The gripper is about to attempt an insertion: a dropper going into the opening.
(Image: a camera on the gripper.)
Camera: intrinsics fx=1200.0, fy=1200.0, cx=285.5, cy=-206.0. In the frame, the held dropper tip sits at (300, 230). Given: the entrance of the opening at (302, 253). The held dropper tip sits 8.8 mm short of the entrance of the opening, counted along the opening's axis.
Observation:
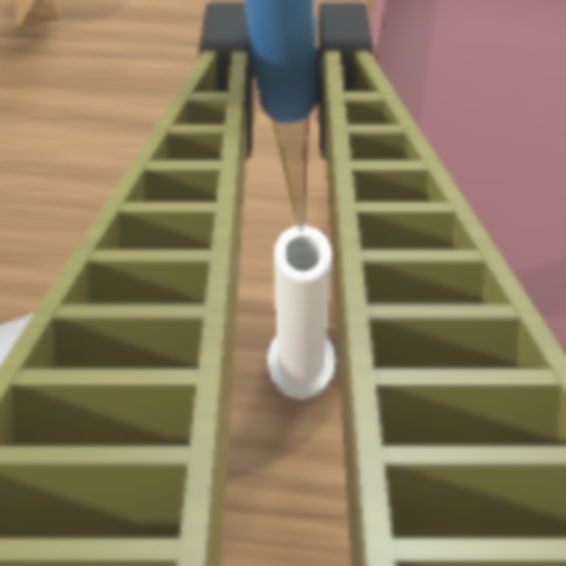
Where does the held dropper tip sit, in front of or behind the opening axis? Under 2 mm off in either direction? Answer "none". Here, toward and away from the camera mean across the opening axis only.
none

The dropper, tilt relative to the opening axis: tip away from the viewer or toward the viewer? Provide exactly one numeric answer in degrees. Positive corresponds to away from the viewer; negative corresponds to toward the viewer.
5

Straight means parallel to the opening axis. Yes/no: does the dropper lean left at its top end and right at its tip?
yes
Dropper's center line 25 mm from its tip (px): (295, 175)
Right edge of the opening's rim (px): (321, 253)
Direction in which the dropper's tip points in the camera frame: [0.04, 0.63, 0.77]
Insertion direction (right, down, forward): [0.00, 0.69, 0.72]
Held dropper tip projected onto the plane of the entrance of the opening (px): (300, 250)
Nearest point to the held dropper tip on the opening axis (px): (303, 232)
